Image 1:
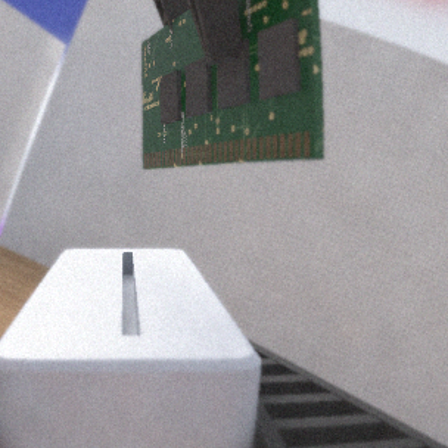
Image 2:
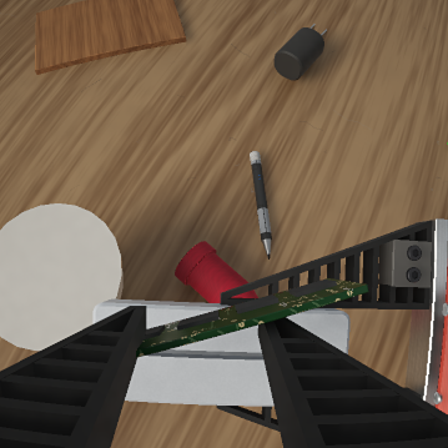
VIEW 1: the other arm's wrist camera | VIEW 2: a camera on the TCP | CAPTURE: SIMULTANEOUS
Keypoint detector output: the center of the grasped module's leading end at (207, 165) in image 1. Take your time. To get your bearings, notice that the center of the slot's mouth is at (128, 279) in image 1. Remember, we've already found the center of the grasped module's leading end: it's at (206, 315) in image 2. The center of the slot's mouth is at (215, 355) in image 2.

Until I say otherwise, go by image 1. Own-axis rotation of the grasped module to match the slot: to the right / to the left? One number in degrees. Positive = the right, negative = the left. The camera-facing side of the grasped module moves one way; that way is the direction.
-18
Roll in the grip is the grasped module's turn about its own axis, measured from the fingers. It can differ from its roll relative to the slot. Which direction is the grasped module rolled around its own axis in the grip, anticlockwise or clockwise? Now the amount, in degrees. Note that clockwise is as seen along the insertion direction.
18° anticlockwise
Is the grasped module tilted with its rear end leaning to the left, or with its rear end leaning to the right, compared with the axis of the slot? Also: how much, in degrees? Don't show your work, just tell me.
1° left
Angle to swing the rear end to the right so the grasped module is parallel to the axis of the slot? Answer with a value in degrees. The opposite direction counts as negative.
+1
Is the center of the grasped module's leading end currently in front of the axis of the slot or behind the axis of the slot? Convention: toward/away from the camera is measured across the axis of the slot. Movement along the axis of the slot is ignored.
behind
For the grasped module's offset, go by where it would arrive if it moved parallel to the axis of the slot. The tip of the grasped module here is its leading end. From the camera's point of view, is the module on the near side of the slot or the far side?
The far side.
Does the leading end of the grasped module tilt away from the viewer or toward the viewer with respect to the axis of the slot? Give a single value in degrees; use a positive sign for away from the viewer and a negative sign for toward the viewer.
-2
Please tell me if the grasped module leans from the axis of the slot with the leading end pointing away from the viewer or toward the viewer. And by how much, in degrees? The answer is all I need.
2° toward
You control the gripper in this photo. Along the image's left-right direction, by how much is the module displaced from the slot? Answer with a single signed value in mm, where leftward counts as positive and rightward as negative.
-15.0 mm
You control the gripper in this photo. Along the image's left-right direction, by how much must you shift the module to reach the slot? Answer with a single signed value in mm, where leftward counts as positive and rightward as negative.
+15.0 mm
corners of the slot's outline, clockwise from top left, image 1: (122, 252), (132, 252), (141, 334), (121, 334)
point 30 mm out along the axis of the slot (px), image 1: (129, 122)
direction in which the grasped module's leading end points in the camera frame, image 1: [0.01, 0.98, 0.21]
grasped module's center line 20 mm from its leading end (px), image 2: (204, 326)
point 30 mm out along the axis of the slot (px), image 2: (218, 378)
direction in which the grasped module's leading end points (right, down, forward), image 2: [0.02, -0.01, 1.00]
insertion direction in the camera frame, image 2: [-0.01, -0.01, 1.00]
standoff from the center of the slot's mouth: 22.2 mm
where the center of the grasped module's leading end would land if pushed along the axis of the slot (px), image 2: (206, 307)
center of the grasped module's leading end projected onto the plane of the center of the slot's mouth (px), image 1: (204, 276)
